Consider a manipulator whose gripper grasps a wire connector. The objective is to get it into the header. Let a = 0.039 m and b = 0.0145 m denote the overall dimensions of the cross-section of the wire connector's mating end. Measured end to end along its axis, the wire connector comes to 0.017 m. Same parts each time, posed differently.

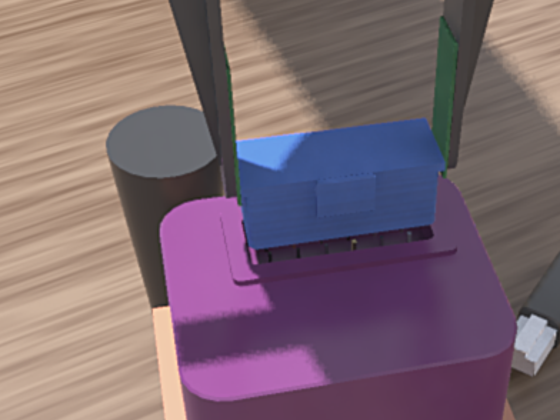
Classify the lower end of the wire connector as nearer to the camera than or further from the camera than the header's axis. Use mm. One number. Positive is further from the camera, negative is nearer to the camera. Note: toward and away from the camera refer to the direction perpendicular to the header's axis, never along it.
0.0
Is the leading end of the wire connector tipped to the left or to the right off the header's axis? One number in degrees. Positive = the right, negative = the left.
0
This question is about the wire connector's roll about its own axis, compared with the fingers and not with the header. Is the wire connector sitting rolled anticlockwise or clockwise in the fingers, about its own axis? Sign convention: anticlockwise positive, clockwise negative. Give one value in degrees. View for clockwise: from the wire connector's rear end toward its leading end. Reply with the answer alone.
0
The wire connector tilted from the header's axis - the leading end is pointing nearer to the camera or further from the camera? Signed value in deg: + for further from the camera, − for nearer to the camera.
0
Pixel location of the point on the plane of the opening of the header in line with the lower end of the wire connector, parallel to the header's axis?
[337, 228]
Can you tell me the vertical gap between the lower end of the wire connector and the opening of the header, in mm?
3.9 mm

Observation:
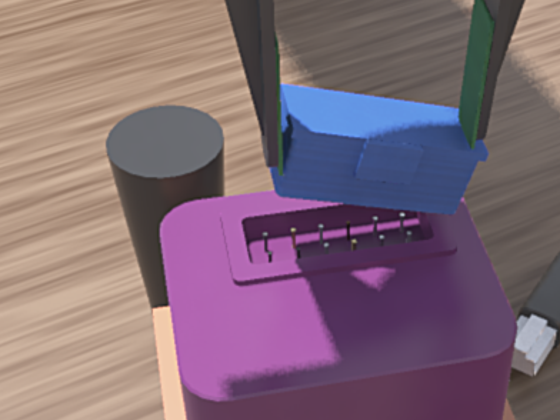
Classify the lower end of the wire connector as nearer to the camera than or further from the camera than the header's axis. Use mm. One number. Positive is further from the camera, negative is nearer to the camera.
1.1
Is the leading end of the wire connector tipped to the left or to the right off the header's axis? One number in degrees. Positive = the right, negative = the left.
-16
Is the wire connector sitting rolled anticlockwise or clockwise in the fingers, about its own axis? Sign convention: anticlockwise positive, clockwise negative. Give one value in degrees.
-1
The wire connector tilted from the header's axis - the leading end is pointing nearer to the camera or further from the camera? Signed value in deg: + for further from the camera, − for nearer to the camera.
-4
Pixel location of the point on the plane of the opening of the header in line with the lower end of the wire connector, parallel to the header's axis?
[361, 224]
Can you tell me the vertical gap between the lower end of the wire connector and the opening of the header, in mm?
11.2 mm

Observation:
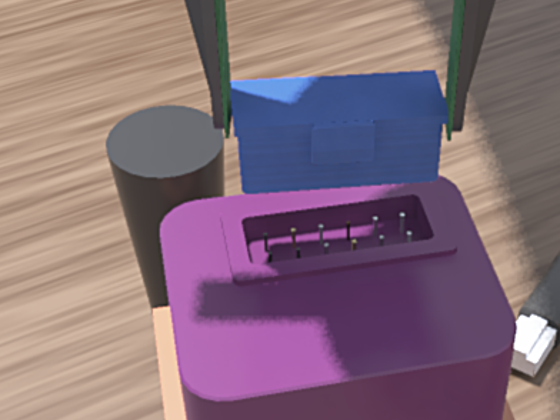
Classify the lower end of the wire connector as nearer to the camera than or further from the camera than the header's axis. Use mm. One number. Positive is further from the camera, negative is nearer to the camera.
0.0
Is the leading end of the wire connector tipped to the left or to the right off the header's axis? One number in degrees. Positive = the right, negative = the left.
-1
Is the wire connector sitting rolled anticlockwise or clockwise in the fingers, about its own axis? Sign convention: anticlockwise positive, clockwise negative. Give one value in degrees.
7
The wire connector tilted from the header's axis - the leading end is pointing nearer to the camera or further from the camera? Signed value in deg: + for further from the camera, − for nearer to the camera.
0
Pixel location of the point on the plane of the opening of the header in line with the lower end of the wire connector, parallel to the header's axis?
[337, 228]
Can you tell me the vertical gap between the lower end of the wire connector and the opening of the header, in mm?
17.1 mm

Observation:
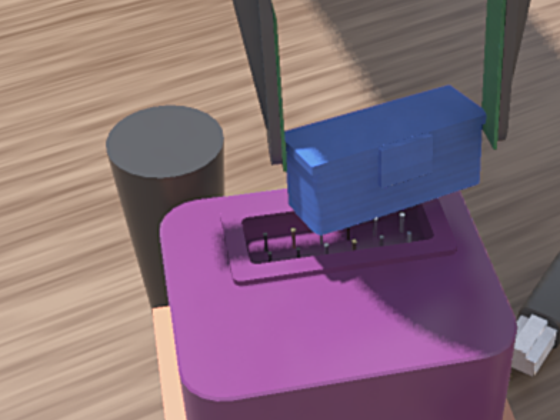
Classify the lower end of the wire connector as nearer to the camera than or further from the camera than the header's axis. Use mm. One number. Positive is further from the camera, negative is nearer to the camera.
2.2
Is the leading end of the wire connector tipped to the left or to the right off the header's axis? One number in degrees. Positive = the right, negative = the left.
2
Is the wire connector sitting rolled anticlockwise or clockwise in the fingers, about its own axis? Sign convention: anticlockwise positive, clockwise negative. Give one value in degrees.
19
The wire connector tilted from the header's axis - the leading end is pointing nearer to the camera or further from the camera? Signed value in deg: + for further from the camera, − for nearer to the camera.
-8
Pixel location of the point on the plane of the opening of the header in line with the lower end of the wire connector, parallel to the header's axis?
[384, 222]
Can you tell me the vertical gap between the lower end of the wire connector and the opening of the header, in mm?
8.0 mm

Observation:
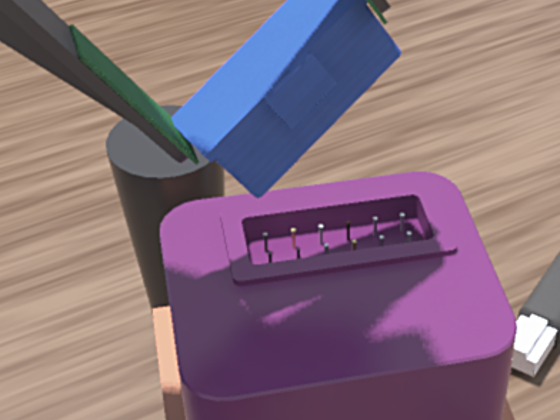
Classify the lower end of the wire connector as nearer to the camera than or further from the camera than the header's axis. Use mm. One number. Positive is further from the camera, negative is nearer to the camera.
-0.7
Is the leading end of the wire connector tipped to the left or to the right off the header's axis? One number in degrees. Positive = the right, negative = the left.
30
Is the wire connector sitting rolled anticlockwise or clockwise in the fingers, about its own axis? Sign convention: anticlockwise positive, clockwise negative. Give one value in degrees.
14
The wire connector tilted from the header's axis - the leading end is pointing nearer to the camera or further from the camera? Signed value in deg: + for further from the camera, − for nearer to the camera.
12
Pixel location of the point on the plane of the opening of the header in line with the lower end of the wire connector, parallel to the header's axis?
[315, 230]
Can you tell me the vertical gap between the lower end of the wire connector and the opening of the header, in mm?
31.3 mm

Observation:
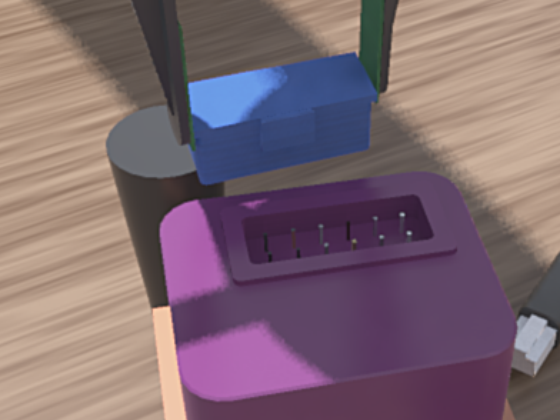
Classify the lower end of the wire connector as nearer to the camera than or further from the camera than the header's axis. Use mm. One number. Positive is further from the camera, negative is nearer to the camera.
25.0
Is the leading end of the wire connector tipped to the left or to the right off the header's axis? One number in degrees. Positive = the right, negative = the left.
0
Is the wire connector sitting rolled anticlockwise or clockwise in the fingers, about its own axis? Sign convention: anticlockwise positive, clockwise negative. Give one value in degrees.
-5
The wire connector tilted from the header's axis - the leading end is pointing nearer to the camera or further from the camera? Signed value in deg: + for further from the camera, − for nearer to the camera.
5
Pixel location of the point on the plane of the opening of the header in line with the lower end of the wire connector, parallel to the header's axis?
[279, 155]
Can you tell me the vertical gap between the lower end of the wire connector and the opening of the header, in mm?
2.5 mm

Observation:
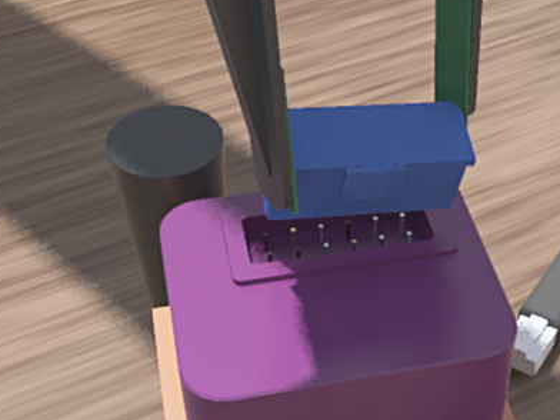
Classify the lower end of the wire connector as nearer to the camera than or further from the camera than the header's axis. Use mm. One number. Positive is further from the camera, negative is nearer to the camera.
0.7
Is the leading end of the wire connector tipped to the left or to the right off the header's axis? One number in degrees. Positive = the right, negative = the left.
-8
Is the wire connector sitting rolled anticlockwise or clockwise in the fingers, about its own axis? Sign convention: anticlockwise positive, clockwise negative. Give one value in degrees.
-26
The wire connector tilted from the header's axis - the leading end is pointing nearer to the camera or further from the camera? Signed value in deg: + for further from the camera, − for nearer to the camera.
12
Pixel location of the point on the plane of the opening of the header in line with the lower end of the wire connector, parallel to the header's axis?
[355, 225]
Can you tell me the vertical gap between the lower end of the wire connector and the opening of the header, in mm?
11.1 mm

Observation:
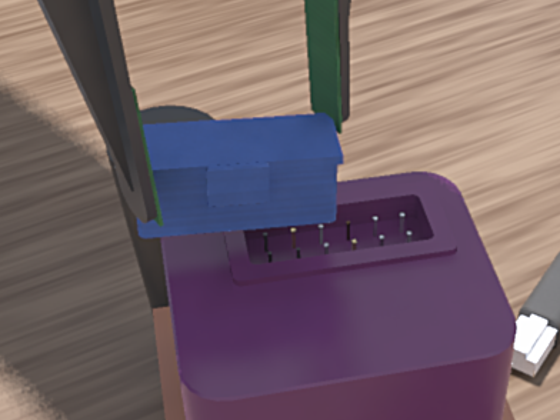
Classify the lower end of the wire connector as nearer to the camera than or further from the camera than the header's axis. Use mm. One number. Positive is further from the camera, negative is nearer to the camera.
-3.0
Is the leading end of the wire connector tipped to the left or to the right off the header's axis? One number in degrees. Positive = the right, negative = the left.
-2
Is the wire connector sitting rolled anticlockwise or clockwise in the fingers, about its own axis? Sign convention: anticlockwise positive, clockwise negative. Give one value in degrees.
-27
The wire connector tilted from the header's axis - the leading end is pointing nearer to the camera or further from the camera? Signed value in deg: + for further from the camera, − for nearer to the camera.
-3
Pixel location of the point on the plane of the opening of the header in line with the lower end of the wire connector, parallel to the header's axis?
[238, 242]
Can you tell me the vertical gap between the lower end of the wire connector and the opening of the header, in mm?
9.5 mm
